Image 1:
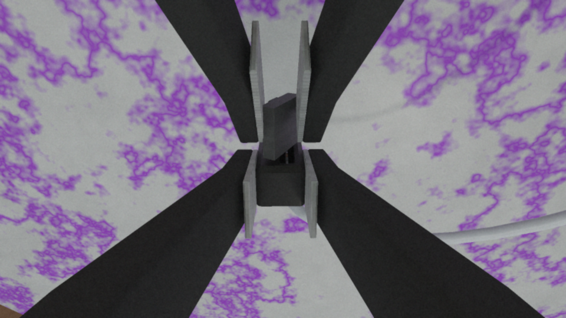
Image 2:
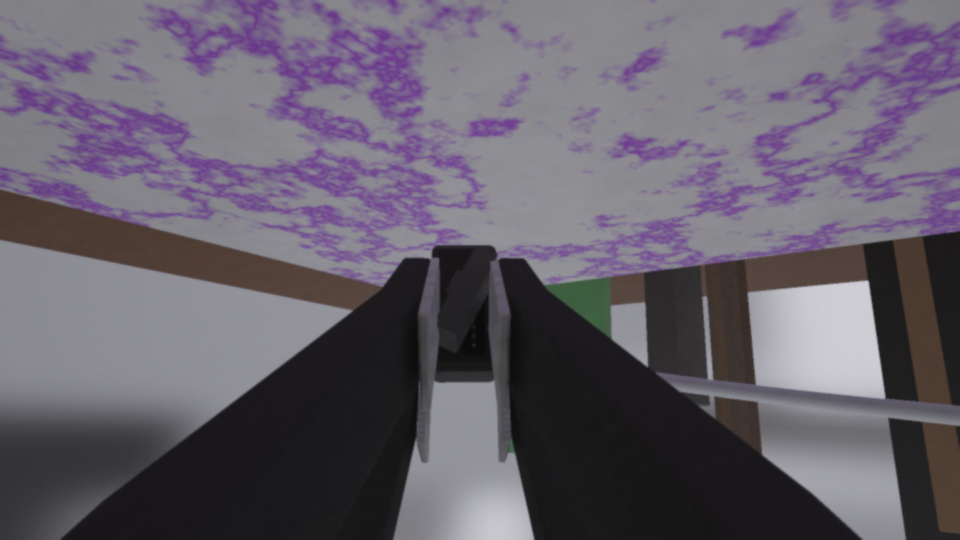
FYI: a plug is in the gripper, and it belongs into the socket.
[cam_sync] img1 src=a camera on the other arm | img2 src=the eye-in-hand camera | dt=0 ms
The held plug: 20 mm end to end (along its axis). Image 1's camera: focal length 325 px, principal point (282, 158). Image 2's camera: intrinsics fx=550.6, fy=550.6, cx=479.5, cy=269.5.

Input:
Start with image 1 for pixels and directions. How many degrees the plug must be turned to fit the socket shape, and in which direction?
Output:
27° counterclockwise
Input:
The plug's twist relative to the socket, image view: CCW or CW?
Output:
CW
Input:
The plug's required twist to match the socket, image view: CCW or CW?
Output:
CCW
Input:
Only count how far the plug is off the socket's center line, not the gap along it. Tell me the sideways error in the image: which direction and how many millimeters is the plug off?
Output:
Left, 2 mm
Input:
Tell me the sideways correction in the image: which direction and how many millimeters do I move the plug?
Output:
Right, 2 mm
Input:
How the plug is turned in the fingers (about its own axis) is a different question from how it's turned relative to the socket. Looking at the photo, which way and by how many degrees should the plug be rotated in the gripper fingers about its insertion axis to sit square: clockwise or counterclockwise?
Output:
counterclockwise, 27°
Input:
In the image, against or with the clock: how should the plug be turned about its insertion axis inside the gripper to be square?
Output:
against the clock
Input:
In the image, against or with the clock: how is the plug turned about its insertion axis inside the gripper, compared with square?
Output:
with the clock
